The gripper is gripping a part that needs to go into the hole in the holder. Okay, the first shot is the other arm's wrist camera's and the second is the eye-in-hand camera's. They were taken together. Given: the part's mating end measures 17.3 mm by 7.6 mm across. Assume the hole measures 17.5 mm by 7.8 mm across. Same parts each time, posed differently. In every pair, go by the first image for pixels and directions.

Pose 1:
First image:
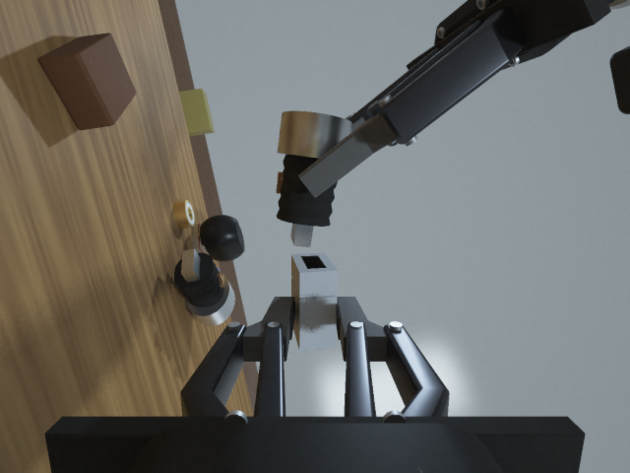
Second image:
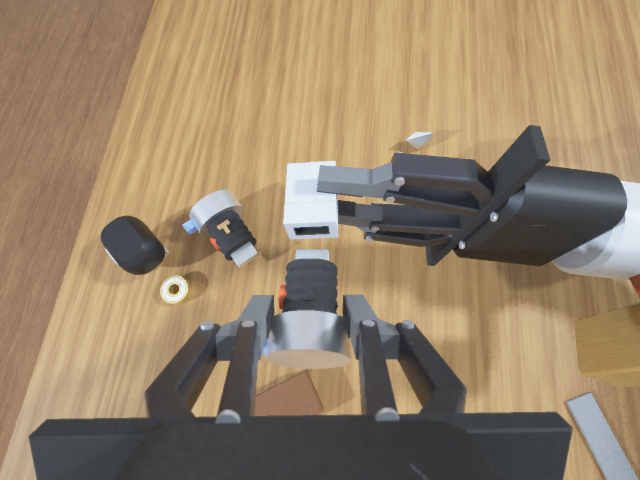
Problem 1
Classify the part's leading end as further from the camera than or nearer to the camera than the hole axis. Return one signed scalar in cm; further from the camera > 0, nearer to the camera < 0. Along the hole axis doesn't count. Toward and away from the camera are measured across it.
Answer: -0.1
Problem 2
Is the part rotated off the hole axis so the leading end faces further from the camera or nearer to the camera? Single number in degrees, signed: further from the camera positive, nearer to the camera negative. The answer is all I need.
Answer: -2
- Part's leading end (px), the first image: (300, 242)

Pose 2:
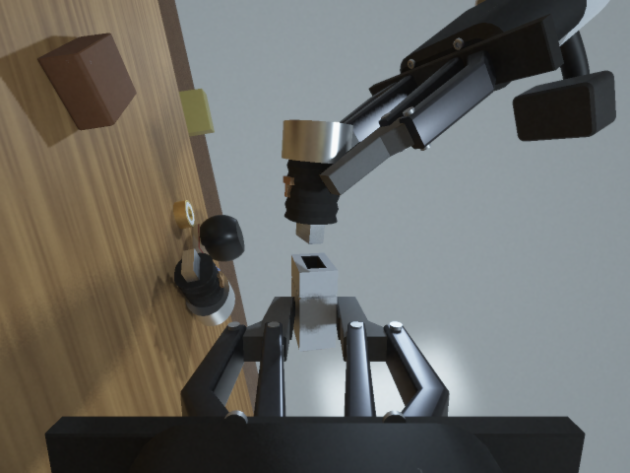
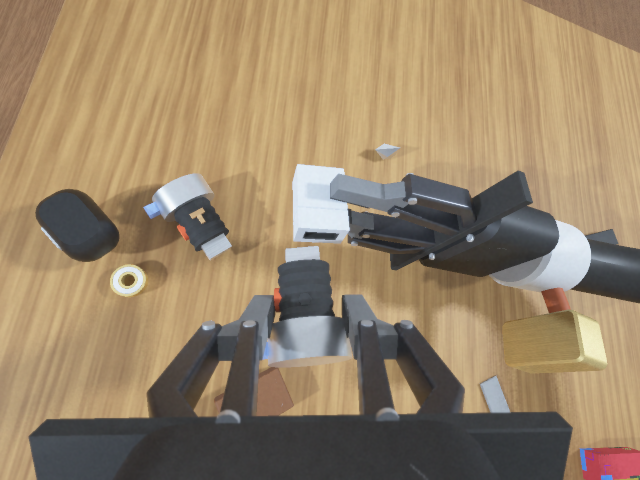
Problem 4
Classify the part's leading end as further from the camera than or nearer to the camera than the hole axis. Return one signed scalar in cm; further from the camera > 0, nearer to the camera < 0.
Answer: 1.0
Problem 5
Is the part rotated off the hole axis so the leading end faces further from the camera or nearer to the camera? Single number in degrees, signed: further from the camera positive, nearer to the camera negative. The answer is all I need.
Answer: 1
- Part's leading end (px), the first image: (308, 239)

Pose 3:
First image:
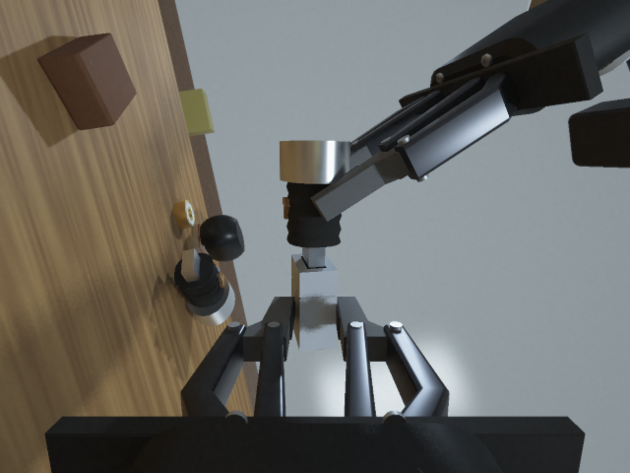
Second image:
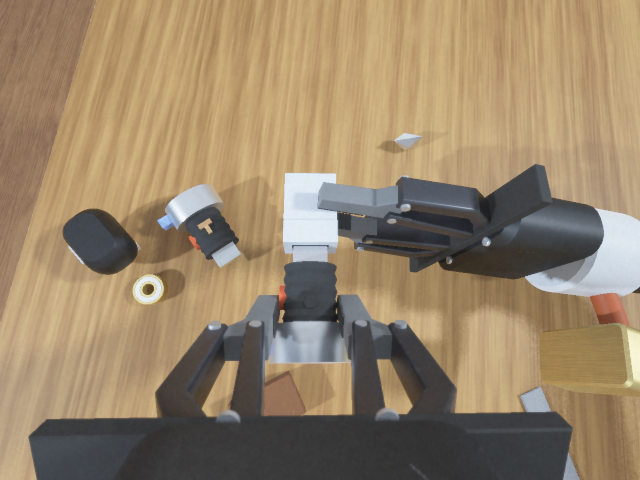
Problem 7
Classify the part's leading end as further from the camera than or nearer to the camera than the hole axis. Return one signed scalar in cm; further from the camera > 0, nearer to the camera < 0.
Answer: 0.0
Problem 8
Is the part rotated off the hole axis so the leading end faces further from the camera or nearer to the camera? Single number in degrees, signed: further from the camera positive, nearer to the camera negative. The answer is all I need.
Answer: 0
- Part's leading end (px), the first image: (313, 261)

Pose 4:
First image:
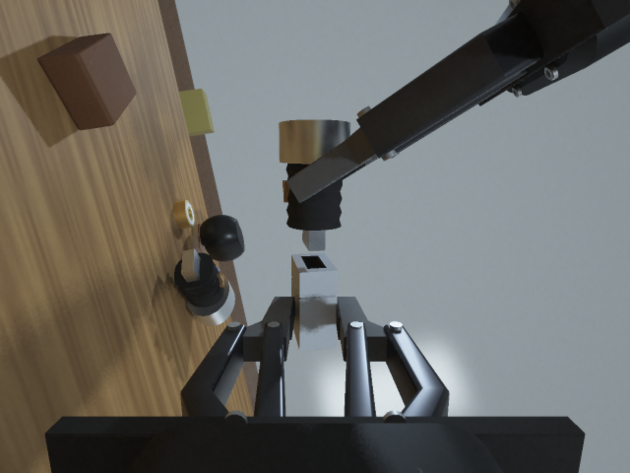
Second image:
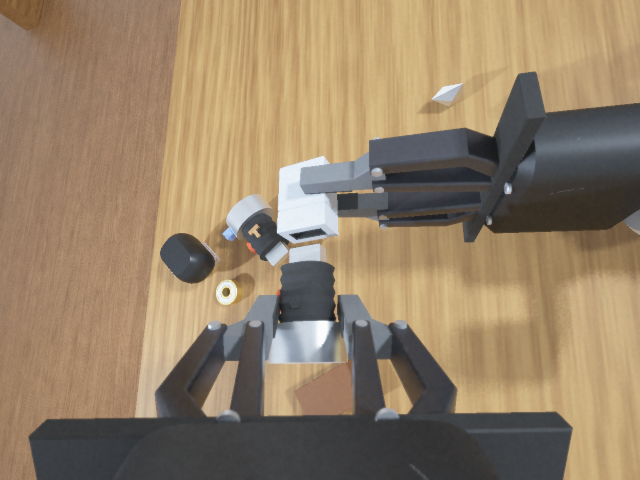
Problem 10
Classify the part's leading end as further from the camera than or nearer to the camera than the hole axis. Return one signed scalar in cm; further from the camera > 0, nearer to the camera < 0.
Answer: 0.0
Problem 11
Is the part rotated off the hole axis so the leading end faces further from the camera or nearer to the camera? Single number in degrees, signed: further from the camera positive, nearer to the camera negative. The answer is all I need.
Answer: 0
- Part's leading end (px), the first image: (313, 246)

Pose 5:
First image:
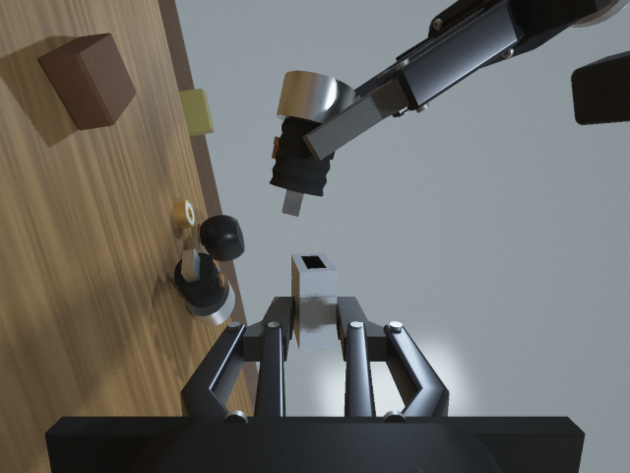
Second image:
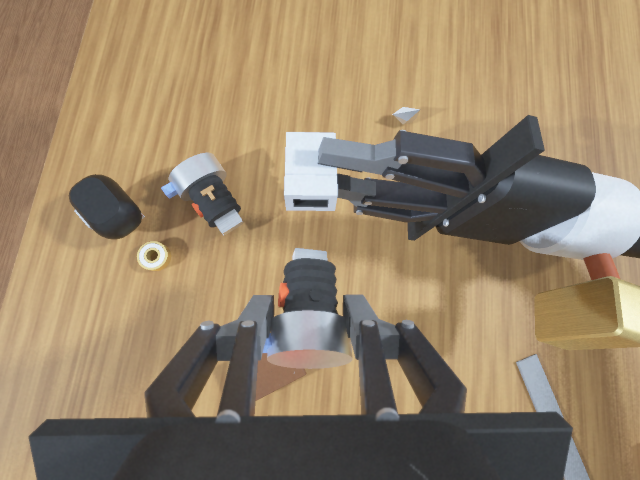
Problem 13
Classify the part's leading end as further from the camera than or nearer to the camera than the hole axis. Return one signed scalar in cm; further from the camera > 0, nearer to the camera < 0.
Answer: -0.1
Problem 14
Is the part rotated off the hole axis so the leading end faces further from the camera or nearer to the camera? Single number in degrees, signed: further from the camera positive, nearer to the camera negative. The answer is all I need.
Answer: -2
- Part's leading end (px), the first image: (291, 212)
